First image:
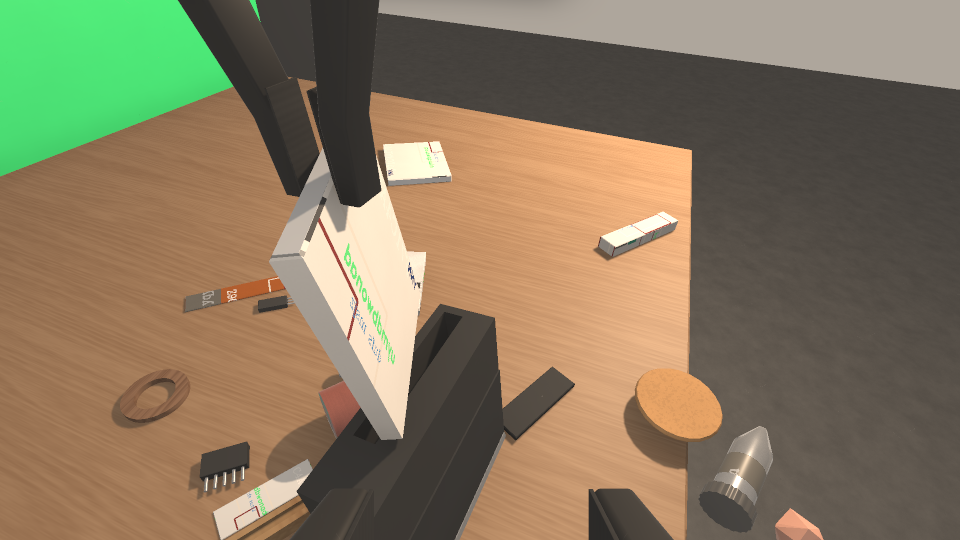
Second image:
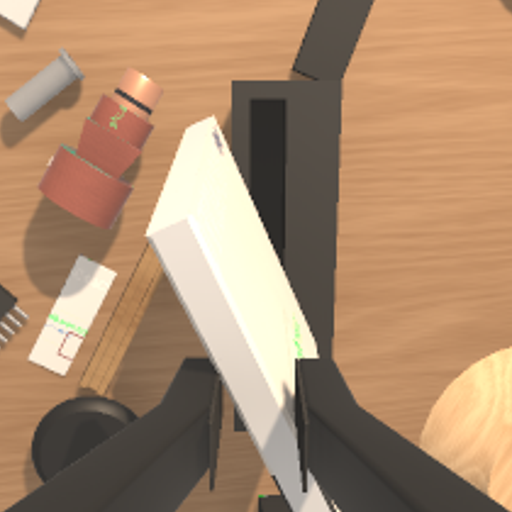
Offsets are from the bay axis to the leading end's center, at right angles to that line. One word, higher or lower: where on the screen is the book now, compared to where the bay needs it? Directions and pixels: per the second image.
lower
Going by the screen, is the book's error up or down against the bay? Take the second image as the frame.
The error is down on the screen.
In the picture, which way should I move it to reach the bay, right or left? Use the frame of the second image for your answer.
right
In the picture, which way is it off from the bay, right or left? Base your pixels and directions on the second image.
left
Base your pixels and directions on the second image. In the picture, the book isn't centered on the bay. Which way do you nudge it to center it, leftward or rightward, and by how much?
Rightward, 3.9 mm
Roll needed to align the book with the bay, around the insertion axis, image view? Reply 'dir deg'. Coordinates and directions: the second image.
cw 24
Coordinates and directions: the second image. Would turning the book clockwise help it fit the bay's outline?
Yes.
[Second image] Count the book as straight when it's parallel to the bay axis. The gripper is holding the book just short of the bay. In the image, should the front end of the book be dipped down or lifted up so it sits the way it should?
down
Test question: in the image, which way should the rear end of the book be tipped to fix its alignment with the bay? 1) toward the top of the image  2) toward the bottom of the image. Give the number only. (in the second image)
1
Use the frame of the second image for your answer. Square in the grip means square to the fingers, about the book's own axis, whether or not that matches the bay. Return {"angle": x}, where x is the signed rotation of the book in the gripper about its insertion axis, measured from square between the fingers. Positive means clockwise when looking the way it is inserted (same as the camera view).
{"angle": -24}
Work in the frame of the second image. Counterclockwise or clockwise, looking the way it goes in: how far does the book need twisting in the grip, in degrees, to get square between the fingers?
clockwise, 24 degrees
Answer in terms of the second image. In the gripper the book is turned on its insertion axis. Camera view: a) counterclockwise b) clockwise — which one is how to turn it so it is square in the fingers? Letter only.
b
